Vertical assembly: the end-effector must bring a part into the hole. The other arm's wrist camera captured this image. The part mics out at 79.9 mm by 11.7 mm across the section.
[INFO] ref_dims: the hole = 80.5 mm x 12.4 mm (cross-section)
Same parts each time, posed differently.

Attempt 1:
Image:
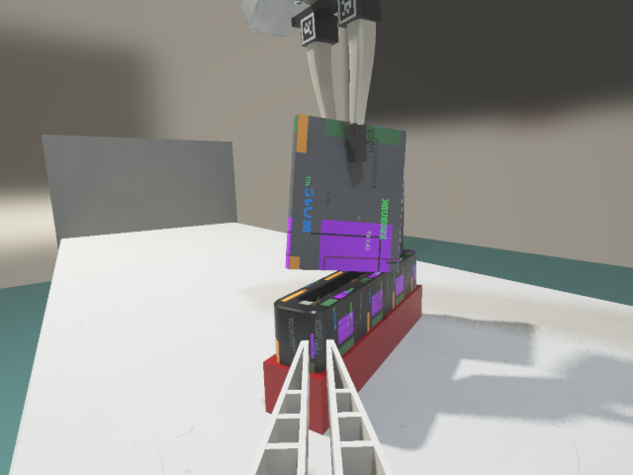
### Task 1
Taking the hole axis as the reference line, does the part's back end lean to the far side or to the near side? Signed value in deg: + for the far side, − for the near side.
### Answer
8

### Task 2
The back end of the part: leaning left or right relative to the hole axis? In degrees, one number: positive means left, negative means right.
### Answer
-5

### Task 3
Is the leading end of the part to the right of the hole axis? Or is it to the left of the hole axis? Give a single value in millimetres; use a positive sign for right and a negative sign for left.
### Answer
4.4

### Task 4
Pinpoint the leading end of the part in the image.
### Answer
[342, 270]

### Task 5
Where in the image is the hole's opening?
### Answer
[336, 283]

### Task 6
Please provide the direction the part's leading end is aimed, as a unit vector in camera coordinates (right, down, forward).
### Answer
[-0.06, 1.00, 0.01]

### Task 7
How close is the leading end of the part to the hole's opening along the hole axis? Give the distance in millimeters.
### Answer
9.6 mm

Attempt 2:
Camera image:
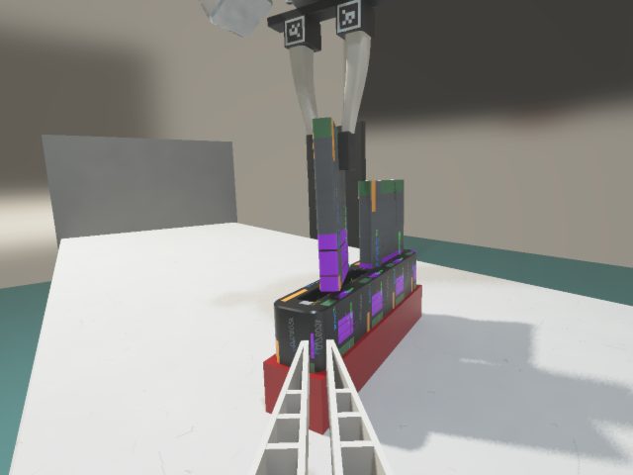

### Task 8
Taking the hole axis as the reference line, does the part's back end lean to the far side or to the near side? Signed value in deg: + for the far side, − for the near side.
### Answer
5

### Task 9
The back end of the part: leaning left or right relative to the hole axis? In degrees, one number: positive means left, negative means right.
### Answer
1

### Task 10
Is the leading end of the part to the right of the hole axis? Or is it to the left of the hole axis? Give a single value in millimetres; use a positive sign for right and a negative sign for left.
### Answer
0.1

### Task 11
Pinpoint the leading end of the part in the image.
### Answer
[336, 278]

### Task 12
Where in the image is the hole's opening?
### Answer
[336, 283]

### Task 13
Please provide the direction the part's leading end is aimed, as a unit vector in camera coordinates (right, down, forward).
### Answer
[0.05, 1.00, 0.07]

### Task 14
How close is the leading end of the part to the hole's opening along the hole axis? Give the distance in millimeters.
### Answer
3.6 mm

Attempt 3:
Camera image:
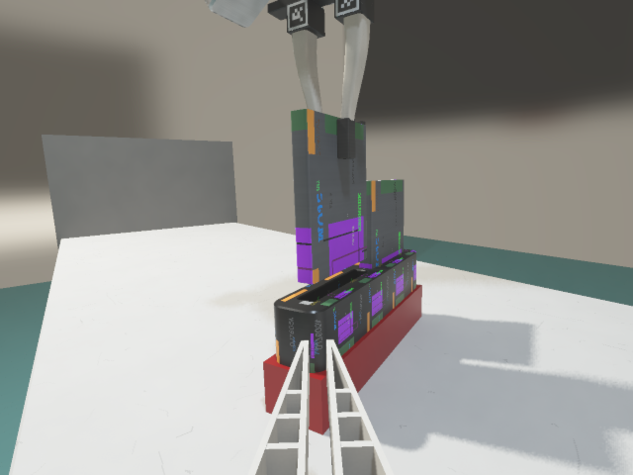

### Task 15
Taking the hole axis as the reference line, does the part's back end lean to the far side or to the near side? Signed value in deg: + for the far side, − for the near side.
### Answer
0

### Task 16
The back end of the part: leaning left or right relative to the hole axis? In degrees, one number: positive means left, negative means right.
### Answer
0

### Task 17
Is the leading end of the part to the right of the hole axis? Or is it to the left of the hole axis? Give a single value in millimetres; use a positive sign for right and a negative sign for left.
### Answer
0.0

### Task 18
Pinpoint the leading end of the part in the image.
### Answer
[336, 268]

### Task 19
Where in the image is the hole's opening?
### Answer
[336, 283]

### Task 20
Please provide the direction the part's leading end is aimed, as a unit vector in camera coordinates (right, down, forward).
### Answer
[0.03, 0.99, 0.15]

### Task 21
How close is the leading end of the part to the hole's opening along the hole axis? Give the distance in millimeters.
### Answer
10.5 mm

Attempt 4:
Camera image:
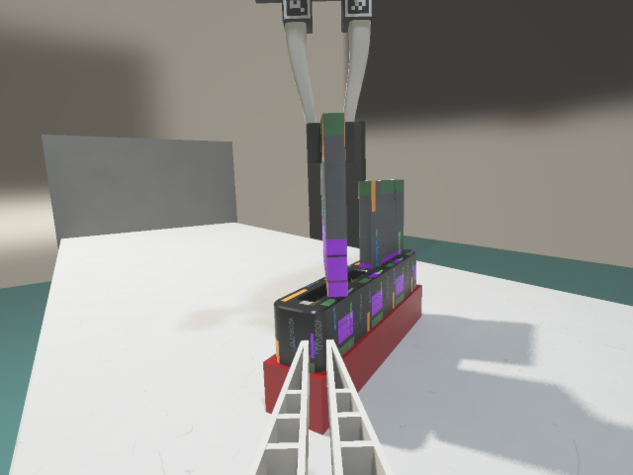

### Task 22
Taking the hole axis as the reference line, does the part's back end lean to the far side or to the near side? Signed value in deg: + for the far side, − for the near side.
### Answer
-3

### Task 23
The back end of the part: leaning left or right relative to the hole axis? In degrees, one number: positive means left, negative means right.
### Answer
0

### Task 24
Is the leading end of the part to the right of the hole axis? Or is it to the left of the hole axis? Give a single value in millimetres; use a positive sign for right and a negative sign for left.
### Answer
-2.0

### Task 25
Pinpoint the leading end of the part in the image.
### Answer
[333, 274]

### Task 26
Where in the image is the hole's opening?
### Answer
[336, 283]

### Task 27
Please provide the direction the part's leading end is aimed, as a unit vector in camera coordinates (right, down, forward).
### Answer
[0.03, 0.98, 0.21]

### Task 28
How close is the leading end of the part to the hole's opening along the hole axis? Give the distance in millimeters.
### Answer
7.7 mm

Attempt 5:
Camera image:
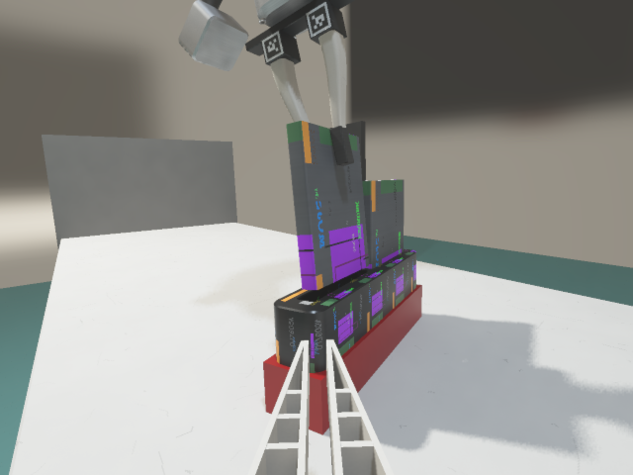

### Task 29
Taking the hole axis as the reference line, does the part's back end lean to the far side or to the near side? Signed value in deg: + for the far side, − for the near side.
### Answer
4

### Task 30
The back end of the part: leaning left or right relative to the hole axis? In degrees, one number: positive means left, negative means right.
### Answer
4

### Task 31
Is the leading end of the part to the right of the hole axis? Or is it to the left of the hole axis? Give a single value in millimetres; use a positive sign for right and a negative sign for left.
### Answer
2.0

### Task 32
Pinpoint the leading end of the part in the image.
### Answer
[339, 275]

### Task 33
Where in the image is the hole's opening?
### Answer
[336, 283]

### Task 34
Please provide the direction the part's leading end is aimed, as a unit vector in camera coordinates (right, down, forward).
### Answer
[0.09, 0.99, 0.08]

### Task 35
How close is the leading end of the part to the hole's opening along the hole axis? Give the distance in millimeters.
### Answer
4.5 mm

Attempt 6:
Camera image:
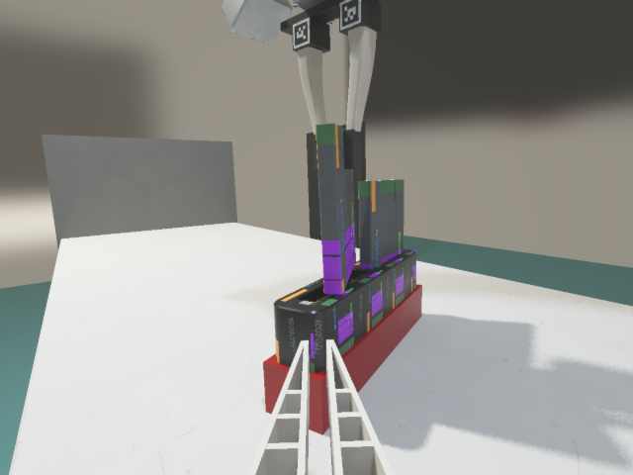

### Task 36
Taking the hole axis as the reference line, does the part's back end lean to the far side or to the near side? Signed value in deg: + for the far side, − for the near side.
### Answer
-2

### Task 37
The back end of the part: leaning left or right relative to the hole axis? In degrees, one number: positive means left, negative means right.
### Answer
1

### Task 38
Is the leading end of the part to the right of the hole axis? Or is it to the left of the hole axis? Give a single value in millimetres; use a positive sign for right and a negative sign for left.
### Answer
4.0

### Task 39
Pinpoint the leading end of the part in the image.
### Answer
[342, 274]

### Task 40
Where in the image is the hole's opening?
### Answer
[336, 283]

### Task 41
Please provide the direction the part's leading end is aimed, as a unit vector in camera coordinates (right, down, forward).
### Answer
[0.05, 0.98, 0.19]

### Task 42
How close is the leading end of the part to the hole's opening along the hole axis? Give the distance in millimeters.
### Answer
3.9 mm

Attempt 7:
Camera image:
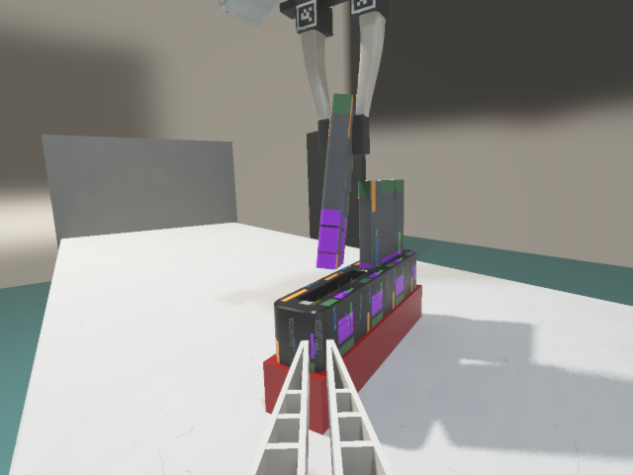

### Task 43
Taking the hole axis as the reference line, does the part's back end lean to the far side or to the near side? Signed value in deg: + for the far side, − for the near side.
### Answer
10

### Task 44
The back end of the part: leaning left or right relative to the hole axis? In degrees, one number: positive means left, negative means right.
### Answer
-7

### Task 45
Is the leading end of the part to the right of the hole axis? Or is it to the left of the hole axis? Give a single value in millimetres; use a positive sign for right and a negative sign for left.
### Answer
-3.2

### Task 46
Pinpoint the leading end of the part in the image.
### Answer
[331, 265]

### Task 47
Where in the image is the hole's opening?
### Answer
[336, 283]

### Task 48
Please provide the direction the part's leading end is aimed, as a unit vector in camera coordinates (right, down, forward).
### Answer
[-0.10, 1.00, -0.02]

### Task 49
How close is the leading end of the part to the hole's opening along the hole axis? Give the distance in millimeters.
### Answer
14.4 mm
